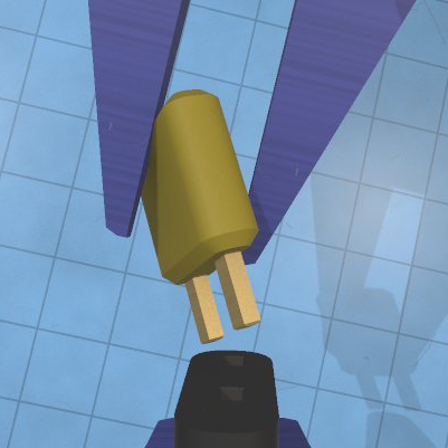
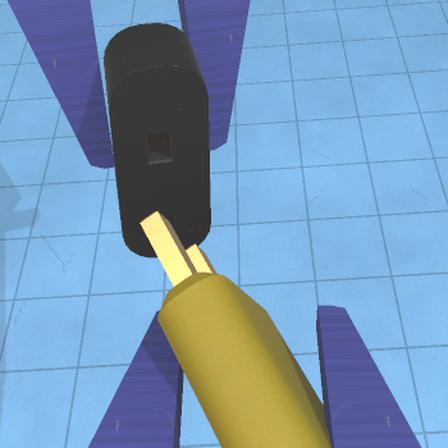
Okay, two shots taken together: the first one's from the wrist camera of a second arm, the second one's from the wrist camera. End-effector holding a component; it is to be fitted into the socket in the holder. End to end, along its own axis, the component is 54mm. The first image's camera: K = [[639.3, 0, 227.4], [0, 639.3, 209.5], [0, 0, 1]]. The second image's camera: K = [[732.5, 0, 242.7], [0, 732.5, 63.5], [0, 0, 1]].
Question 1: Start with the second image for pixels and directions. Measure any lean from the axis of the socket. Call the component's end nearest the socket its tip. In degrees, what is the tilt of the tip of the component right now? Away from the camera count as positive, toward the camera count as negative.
-19°

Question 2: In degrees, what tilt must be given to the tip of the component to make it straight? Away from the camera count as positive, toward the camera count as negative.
+19°

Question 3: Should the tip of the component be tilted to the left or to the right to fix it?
The tip should be tilted to the right.

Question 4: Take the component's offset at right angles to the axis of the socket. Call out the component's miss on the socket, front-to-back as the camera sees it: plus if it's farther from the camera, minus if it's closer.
+6.7 mm

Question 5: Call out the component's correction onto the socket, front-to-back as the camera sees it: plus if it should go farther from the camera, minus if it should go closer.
-6.7 mm

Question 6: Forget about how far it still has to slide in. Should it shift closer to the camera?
Yes

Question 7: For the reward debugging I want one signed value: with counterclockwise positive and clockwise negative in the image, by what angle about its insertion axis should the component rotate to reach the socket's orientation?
-26°

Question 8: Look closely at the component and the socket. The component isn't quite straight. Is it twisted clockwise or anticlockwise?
anticlockwise

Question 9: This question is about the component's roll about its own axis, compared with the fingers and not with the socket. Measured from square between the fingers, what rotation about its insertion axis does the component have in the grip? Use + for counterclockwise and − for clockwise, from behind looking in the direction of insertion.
18°

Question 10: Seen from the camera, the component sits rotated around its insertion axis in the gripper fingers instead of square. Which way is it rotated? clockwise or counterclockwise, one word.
counterclockwise
